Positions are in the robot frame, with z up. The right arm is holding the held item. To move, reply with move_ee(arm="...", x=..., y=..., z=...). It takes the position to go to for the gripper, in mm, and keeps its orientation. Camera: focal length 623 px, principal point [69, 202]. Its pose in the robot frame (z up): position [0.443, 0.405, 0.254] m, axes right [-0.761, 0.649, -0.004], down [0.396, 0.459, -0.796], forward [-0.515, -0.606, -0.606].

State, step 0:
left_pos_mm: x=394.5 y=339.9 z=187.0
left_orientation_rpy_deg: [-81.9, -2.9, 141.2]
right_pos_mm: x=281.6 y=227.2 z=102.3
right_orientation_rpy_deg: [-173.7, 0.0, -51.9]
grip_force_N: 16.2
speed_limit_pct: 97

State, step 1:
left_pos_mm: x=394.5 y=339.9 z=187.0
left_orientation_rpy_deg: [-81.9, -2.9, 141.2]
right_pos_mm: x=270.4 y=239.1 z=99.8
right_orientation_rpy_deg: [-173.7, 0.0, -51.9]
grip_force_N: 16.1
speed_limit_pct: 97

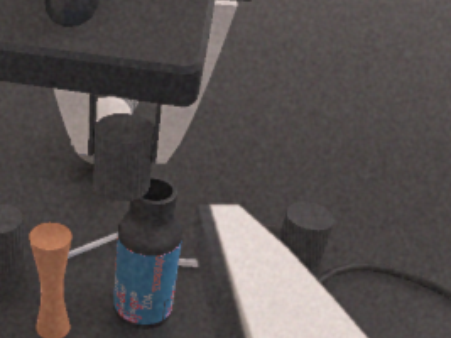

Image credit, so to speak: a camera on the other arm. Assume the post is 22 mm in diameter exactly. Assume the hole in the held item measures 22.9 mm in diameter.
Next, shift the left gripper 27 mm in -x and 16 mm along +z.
move_ee(arm="left", x=367.5, y=339.9, z=203.0)
